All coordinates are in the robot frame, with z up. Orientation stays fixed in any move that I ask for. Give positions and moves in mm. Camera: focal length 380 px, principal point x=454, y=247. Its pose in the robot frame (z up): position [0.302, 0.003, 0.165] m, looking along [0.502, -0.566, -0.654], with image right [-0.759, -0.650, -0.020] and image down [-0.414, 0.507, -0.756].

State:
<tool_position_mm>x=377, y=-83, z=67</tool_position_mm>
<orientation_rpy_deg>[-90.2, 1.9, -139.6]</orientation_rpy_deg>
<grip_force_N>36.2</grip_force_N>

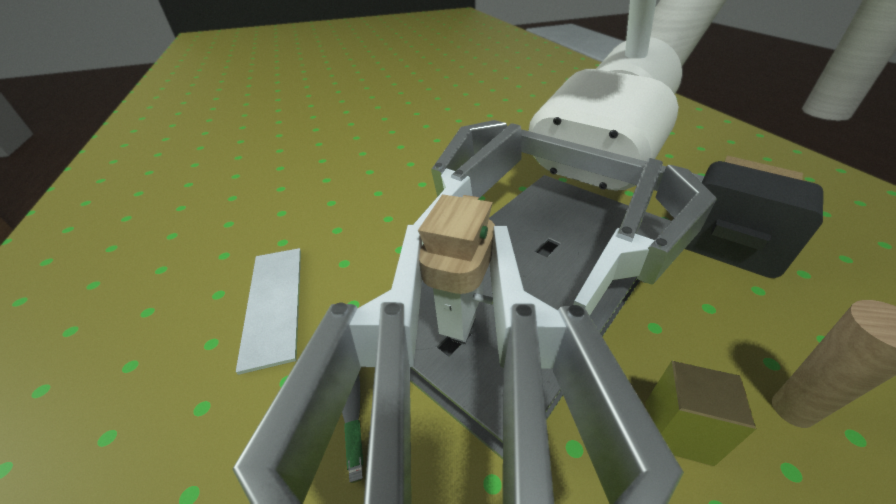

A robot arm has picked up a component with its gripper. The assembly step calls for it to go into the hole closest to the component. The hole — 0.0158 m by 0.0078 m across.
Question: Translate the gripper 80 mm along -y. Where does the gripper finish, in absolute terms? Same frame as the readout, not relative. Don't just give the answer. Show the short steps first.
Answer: Now at x=377, y=-83, z=67
Move by x=0, y=-80, z=0
x: 377 + 0 = 377
y: -83 - 80 = -163
z: 67 + 0 = 67
So: x=377, y=-163, z=67
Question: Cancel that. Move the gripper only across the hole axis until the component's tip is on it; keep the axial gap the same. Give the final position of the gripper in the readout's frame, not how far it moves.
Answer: x=377, y=-76, z=67
